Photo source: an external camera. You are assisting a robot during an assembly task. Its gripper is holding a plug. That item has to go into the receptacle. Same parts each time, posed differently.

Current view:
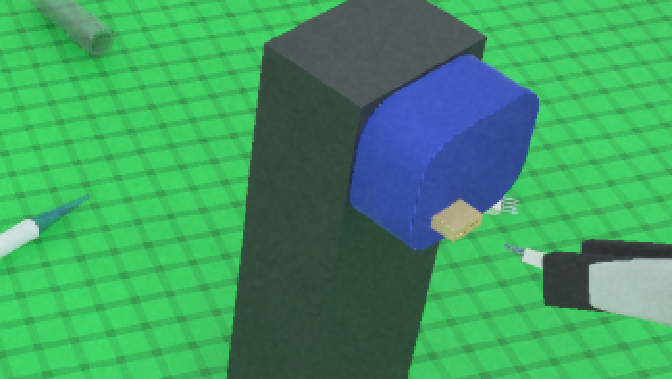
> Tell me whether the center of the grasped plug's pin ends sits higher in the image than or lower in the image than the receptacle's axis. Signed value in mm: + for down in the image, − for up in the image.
-2.6
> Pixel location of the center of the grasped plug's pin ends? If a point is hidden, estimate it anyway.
[514, 248]

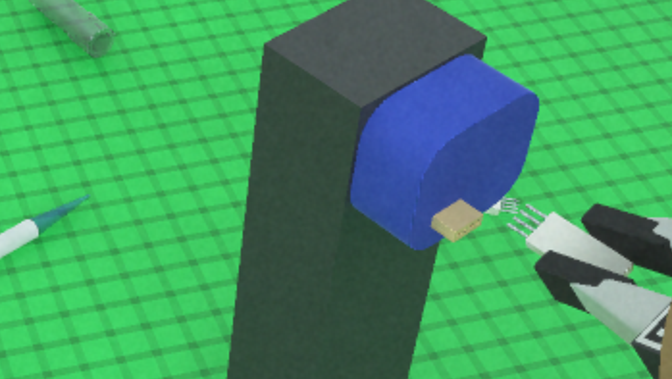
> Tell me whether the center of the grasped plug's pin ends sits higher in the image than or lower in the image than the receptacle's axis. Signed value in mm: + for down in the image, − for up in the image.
-10.6
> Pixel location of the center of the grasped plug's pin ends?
[517, 214]

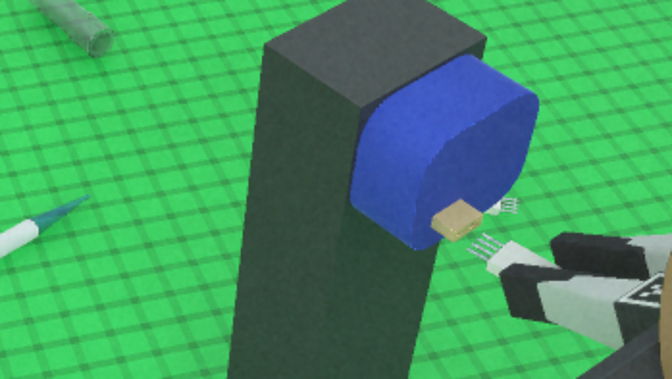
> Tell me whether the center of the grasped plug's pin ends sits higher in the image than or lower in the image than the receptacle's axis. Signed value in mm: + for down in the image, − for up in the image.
1.9
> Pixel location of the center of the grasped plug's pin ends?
[475, 241]
